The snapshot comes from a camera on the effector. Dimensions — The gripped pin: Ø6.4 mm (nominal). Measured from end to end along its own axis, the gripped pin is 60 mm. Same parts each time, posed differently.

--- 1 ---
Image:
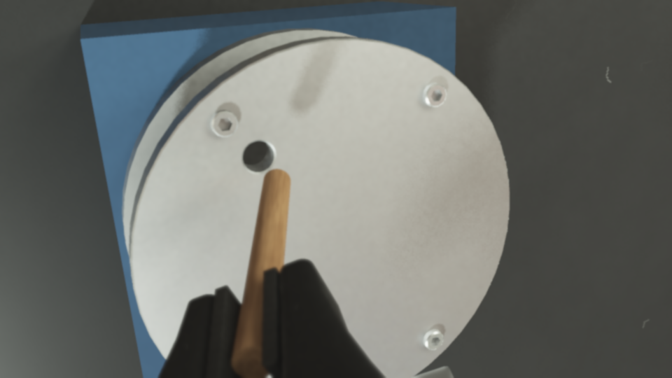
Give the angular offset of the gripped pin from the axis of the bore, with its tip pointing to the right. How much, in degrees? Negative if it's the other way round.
19.6
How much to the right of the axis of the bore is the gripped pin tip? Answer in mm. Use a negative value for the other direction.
0.5
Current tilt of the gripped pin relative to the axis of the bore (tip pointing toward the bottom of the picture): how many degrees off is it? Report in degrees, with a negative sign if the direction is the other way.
-8.4
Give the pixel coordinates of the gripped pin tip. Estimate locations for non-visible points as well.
[277, 181]
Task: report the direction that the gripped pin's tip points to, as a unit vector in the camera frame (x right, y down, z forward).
[-0.02, -0.46, 0.89]
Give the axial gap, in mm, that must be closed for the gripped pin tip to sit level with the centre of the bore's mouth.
14.2 mm

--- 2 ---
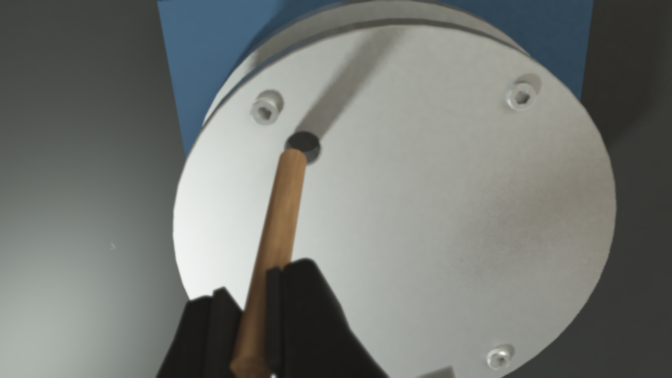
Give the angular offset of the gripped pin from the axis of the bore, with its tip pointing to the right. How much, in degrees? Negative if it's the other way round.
3.4
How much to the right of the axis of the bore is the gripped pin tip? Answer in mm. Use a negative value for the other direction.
-2.2
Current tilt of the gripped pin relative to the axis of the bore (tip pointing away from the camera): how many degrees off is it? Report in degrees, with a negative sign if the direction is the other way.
-6.8
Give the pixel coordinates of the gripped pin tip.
[292, 161]
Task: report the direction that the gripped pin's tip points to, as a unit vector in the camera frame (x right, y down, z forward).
[0.05, -0.55, 0.83]
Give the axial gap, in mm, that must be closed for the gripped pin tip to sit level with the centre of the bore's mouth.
4.2 mm

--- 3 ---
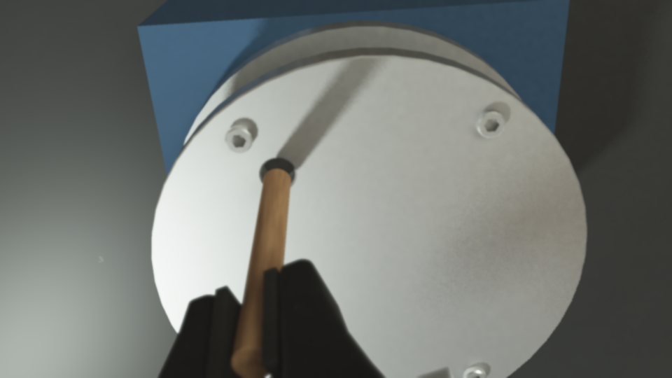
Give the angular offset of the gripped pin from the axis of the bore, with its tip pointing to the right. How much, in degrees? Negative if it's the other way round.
0.0
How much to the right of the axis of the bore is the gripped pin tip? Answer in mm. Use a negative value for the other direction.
0.0
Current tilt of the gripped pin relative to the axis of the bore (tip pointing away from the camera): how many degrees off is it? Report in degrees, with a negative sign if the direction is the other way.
0.0
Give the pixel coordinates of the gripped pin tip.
[277, 181]
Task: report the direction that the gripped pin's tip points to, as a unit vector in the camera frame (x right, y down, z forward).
[-0.02, -0.46, 0.89]
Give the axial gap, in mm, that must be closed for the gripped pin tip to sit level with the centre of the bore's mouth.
3.5 mm

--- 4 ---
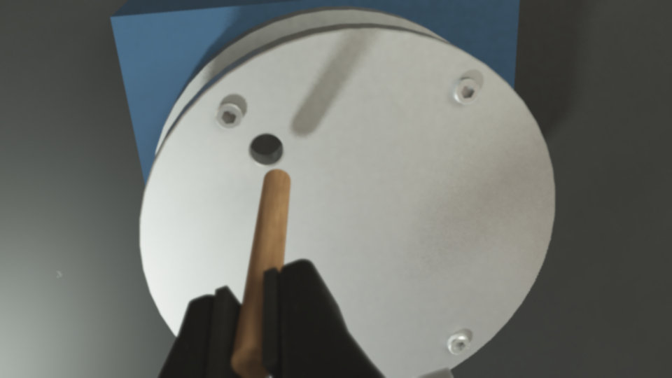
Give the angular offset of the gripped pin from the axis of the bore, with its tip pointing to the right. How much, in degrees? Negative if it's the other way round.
7.8
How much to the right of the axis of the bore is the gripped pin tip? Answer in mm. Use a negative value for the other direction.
1.1
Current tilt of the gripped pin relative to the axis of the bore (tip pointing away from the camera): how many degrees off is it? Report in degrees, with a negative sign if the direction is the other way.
-1.8
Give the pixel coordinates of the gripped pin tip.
[277, 181]
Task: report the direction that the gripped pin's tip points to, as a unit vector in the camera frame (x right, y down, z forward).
[-0.02, -0.46, 0.89]
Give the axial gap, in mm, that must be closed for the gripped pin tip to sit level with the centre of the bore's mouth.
9.4 mm
